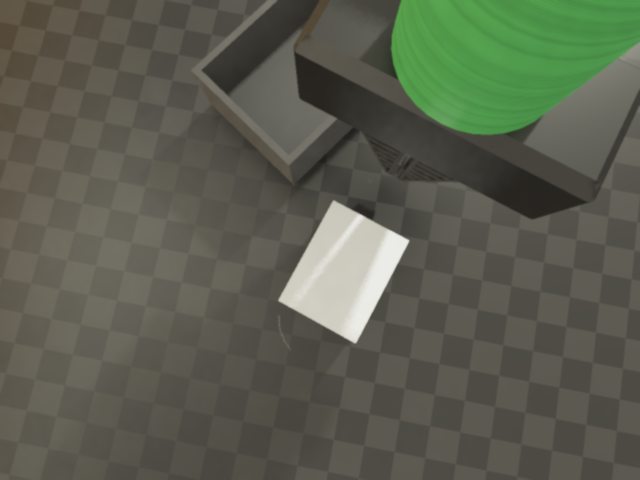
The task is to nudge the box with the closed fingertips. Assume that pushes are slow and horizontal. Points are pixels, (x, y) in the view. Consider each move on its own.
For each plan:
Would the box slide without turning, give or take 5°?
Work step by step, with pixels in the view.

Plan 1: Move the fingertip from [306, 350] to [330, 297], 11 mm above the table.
Center of mass: [342, 271]
The line of the push goes through the center of mass.
That leaves almost no lever to turn it.
Answer: Yes

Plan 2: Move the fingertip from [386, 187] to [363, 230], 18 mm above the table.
Center of mass: [342, 271]
Looking along the push, its line passes 1 mm right of the center of mass.
That leaves almost no lever to turn it.
Answer: Yes

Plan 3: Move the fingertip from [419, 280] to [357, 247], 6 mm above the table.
Center of mass: [342, 271]
Looking along the push, its line passes 18 mm right of the center of mass.
Pushing on the right turns it counterclockwise.
Answer: No

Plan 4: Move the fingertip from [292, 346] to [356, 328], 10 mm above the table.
Center of mass: [342, 271]
Looking along the push, its line passes 36 mm right of the center of mass.
Pushing on the right turns it counterclockwise.
Answer: No

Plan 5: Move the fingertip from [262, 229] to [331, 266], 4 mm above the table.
Center of mass: [342, 271]
Looking along the push, its line passes 1 mm right of the center of mass.
That leaves almost no lever to turn it.
Answer: Yes

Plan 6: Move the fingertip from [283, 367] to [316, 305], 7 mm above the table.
Center of mass: [342, 271]
Looking along the push, its line passes 4 mm left of the center of mass.
That leaves almost no lever to turn it.
Answer: Yes
